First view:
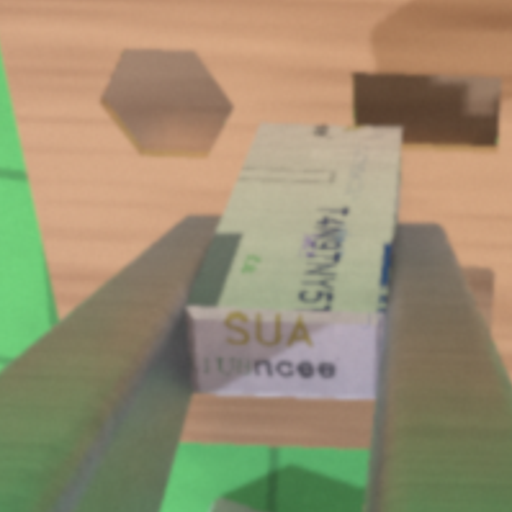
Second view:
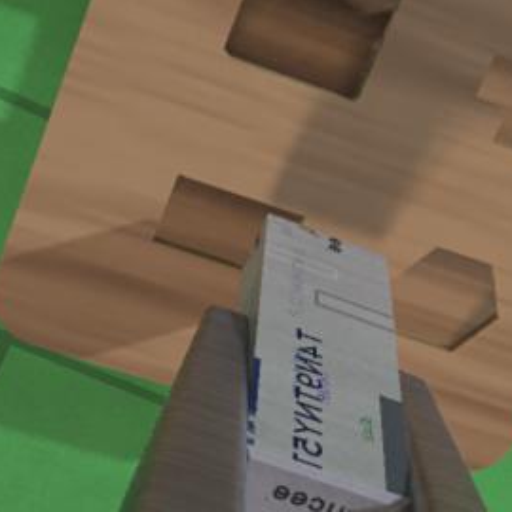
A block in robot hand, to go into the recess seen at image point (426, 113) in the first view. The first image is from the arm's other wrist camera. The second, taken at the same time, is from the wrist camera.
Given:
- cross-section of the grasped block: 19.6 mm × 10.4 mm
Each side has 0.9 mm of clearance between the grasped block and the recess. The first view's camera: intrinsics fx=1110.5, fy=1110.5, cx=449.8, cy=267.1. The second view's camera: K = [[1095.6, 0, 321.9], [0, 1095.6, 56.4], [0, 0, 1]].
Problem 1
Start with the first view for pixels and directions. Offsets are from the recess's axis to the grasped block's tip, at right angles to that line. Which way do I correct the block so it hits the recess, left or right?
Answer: right

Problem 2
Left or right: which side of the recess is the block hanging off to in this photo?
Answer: left

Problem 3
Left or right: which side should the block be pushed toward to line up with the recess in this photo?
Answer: right

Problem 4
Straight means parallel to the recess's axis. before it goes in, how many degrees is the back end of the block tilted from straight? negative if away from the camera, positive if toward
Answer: +6°

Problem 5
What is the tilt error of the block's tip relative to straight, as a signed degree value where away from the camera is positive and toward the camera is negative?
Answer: +6°

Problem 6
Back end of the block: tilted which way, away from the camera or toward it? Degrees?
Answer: Toward the camera, 6°

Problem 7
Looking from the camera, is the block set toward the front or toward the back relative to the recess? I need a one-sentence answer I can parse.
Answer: It is set toward the back.

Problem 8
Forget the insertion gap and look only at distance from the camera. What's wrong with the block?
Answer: Too far from the camera.

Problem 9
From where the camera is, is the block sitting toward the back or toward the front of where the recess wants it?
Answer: back
